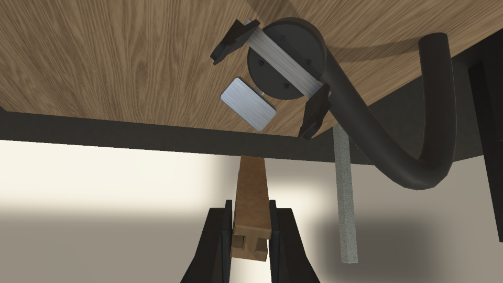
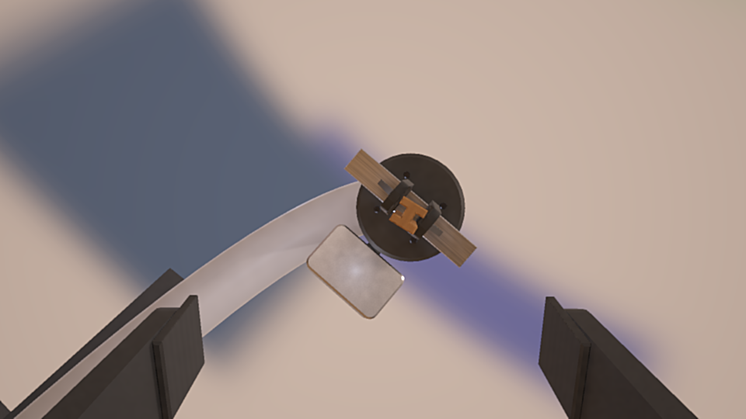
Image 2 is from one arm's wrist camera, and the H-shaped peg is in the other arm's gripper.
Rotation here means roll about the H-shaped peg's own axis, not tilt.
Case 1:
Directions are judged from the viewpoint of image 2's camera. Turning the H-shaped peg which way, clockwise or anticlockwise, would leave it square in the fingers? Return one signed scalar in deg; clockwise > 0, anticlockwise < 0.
9

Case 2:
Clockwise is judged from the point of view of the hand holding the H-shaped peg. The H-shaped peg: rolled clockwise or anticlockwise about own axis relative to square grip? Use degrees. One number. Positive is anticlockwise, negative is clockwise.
-9
